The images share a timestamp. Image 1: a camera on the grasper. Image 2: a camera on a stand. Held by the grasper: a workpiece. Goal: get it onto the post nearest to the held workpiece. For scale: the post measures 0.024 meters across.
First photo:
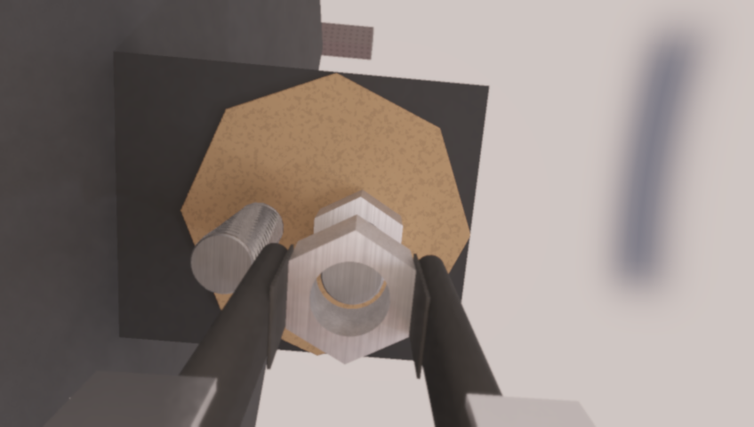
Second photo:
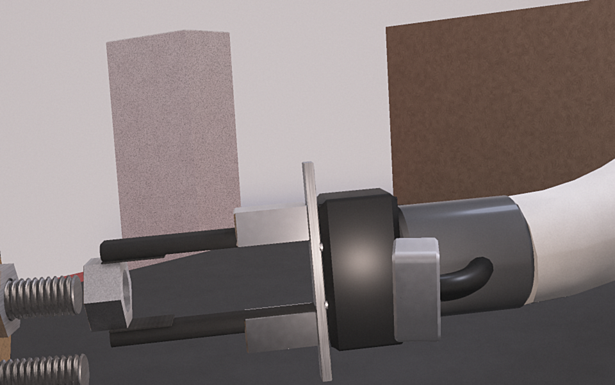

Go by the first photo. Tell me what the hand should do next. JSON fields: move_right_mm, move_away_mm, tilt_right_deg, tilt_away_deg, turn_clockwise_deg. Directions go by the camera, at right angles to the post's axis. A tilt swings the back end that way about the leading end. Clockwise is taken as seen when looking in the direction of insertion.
{"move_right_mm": 0.0, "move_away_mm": 2.7, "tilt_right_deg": -2, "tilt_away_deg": -1, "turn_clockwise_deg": 0}
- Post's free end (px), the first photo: (351, 275)
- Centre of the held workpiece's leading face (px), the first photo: (351, 275)
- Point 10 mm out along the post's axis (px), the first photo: (350, 285)
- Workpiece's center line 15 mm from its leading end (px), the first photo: (350, 292)
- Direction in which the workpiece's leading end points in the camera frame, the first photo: [-0.03, -0.23, 0.97]
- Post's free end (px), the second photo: (78, 294)
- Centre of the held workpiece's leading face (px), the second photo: (90, 294)
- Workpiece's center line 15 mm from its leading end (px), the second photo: (116, 291)
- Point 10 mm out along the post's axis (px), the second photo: (95, 293)
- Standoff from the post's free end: 8 mm
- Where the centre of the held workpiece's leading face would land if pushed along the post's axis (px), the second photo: (76, 295)
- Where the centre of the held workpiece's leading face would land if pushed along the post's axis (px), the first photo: (353, 268)
